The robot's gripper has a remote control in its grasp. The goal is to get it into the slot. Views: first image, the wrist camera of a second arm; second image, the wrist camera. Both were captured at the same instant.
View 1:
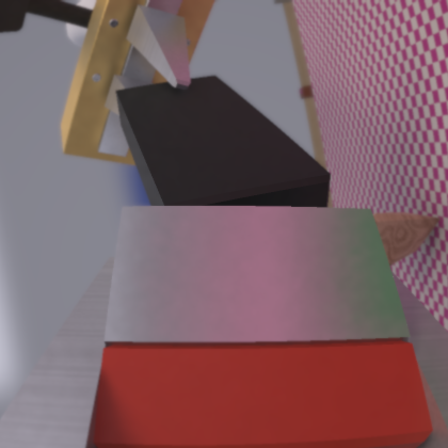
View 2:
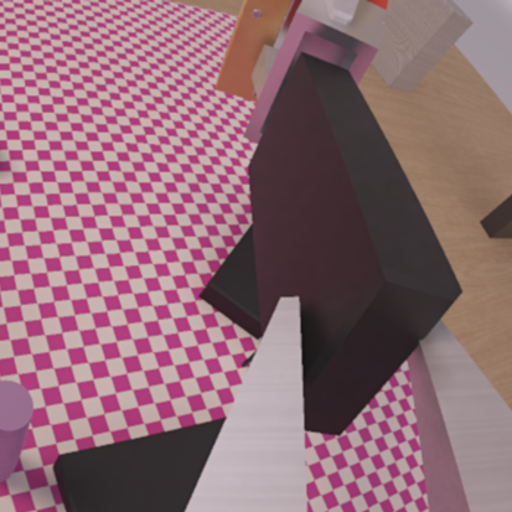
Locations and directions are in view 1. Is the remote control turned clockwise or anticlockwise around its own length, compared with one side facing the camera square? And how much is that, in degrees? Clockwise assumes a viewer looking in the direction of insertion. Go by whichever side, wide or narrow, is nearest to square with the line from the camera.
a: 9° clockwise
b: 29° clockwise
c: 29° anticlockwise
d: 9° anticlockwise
c
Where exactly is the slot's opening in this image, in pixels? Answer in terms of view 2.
(304, 95)
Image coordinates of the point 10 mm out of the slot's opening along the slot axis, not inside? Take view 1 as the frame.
(242, 220)
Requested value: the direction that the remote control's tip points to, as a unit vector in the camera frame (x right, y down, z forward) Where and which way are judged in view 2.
[-0.11, -0.71, 0.70]
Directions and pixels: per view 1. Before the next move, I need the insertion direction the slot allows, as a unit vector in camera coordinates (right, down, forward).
[0.00, 0.78, -0.62]
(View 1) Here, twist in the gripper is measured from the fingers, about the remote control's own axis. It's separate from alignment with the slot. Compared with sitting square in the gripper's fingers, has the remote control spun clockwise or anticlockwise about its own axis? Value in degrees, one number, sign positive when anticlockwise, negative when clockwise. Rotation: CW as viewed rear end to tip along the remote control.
-24
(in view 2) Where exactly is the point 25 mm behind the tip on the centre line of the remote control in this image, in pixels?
(304, 150)
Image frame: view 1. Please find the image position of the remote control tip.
(254, 218)
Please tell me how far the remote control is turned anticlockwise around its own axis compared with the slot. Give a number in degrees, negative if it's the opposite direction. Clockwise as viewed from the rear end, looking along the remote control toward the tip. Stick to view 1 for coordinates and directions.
-3
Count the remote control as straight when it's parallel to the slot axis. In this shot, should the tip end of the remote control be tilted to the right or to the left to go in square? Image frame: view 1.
It should be tilted to the left.
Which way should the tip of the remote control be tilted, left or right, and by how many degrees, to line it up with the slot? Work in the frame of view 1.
Left, 17 degrees
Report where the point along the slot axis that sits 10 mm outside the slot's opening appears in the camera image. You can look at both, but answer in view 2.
(299, 110)
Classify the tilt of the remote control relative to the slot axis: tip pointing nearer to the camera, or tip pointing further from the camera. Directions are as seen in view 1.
Nearer
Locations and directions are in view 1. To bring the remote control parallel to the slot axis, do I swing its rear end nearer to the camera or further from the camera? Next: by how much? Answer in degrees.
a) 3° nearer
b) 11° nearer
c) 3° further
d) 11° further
b
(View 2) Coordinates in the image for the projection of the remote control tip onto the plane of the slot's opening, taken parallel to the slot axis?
(301, 101)
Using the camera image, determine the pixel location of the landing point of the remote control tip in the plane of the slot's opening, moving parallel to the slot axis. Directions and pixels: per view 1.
(257, 248)
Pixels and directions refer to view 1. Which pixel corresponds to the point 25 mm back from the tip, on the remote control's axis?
(225, 178)
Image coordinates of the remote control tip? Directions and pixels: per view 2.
(295, 117)
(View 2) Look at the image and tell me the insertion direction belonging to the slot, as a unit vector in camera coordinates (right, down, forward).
[0.21, -0.80, 0.57]
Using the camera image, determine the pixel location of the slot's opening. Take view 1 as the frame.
(245, 248)
